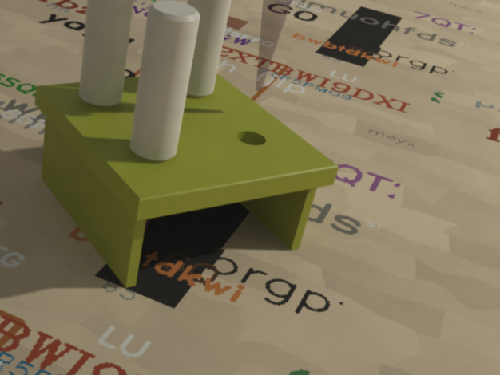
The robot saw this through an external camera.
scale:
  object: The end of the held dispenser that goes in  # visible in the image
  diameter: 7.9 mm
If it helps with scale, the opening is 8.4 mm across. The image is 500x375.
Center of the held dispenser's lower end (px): x=258, y=90
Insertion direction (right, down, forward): [-0.14, 0.80, 0.59]
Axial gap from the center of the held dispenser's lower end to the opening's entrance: 7.6 mm

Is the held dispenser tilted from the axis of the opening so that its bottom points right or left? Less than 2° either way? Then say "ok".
ok
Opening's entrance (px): x=251, y=138

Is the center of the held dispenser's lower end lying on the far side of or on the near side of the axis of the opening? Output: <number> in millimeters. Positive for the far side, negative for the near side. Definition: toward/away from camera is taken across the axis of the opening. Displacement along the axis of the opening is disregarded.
16.0
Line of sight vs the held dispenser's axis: 60°

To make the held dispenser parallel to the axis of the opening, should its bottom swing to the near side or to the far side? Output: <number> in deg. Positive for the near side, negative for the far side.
8

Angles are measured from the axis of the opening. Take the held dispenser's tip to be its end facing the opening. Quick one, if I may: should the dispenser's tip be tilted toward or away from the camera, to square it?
Toward
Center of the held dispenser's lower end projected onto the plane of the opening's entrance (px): x=252, y=114
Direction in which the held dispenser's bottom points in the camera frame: [-0.09, 0.72, 0.69]
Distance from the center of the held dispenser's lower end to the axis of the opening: 16.0 mm
